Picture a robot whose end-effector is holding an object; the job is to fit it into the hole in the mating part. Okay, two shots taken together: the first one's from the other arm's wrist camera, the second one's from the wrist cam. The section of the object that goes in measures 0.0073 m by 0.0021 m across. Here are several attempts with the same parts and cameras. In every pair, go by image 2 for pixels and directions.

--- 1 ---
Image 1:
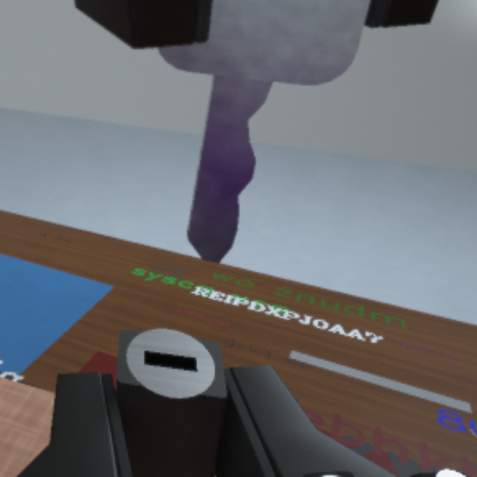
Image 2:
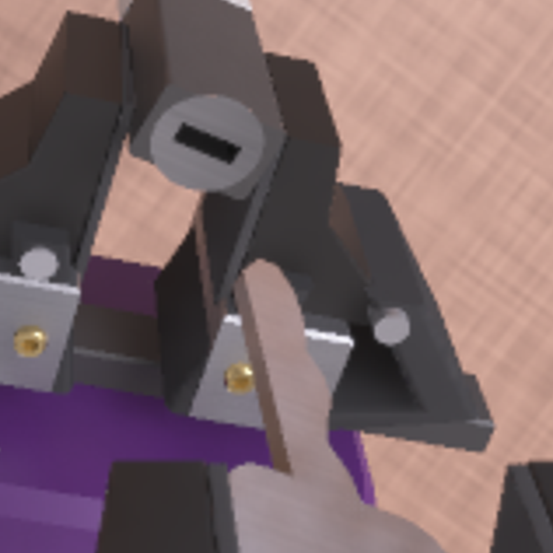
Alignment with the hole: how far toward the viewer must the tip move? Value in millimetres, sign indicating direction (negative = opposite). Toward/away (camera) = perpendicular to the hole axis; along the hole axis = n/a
2.3
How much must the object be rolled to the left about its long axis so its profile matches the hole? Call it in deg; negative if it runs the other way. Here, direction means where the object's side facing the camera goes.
2
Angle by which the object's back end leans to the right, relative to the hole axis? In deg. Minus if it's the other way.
2
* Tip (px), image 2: (262, 269)

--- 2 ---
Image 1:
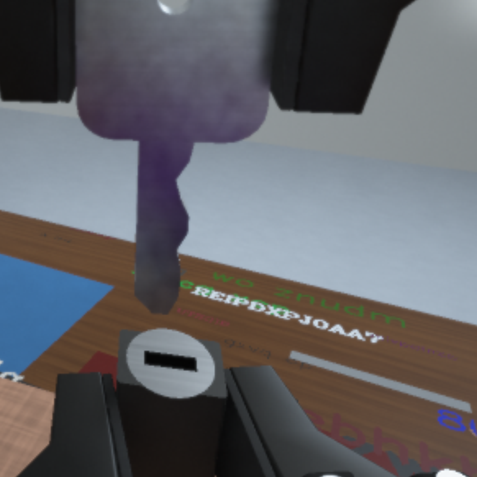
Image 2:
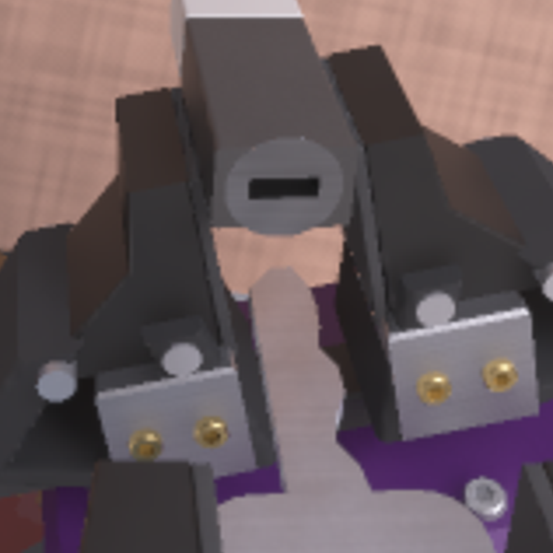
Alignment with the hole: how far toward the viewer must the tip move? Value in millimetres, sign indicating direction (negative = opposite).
1.2
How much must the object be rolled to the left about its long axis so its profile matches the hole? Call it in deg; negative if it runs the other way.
-2
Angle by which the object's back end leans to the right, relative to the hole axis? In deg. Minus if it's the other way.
-2
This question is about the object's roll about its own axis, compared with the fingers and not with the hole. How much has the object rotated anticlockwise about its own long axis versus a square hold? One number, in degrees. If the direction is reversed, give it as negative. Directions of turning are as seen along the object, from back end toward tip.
2
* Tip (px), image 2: (280, 275)

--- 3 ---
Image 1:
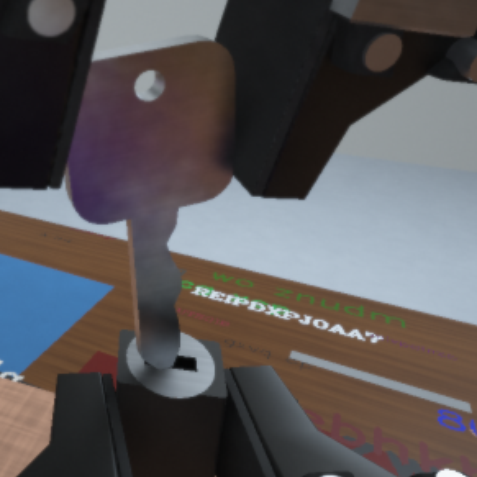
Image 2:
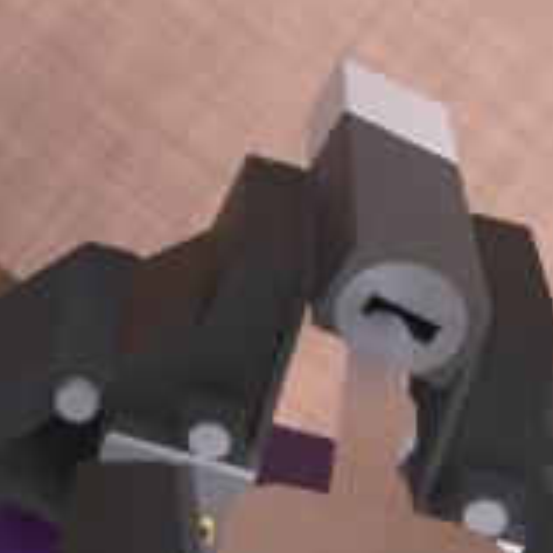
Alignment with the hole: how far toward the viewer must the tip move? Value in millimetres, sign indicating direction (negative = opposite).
0.1
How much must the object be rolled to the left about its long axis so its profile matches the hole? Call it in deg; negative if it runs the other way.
-23
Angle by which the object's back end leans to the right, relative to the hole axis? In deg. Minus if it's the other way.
-6
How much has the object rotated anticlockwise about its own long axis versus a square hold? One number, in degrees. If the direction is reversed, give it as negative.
-1
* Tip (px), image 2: (387, 322)

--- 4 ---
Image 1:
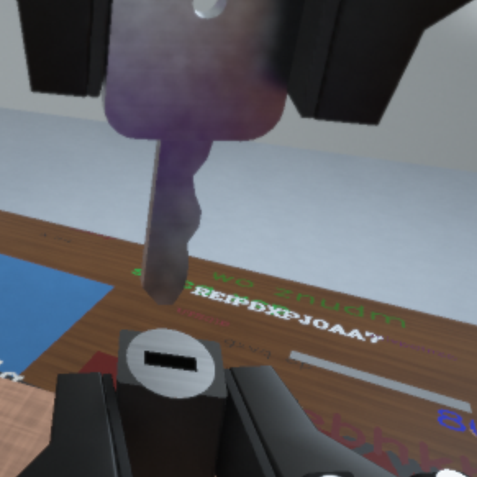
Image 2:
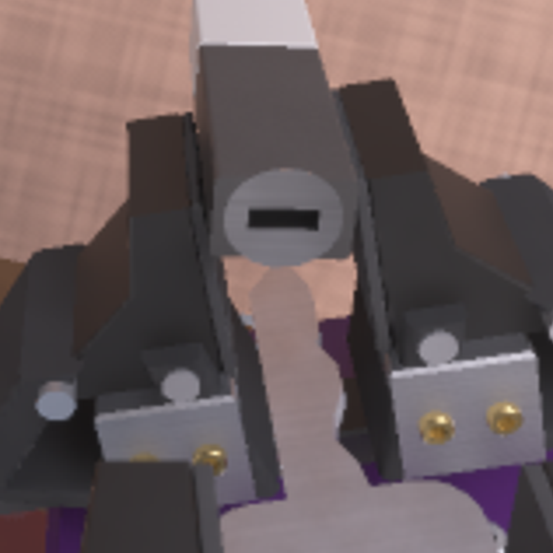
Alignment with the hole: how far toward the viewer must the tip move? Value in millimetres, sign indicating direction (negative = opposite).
-1.4
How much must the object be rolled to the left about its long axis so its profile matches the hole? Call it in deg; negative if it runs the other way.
-11
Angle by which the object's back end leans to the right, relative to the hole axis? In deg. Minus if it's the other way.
2
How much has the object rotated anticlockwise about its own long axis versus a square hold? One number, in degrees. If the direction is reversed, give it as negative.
11
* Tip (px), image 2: (280, 275)

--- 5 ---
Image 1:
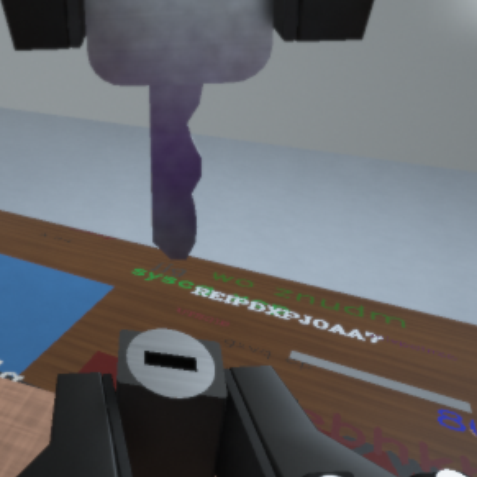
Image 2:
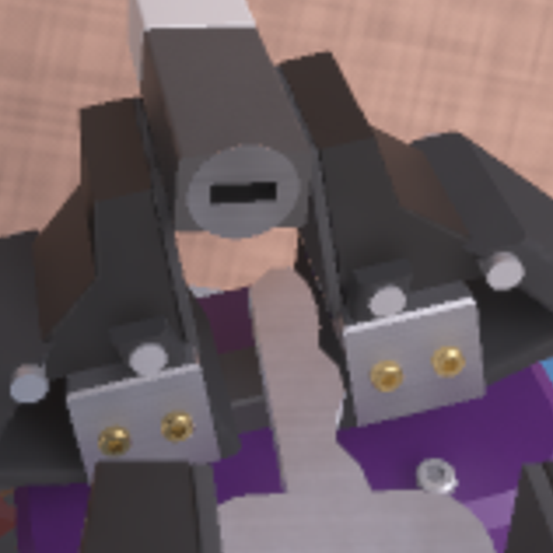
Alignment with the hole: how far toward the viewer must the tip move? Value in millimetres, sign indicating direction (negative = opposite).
-2.9
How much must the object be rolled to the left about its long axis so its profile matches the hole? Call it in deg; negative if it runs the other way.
-2
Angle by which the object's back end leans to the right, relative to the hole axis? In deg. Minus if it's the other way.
-5
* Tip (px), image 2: (280, 275)
